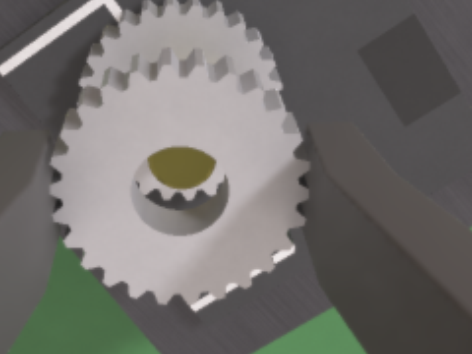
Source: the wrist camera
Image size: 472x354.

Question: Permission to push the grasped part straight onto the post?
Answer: Yes. It's lined up and straight, so guide it straight on.
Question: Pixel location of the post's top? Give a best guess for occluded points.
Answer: [182, 160]
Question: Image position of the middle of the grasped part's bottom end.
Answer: [179, 168]
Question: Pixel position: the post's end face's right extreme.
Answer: [211, 159]
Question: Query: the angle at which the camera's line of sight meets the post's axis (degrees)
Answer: 22.4 degrees
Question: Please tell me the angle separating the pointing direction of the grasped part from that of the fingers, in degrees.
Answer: 0.1 degrees
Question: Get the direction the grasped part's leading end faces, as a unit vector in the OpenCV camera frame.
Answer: [-0.01, -0.42, 0.91]
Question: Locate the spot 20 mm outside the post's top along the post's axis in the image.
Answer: [184, 216]
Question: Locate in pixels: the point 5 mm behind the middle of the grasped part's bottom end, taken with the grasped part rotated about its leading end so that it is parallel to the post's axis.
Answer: [179, 181]
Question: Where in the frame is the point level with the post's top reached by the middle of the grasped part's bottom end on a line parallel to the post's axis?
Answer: [179, 157]
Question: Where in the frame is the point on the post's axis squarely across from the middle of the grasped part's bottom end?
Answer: [182, 171]
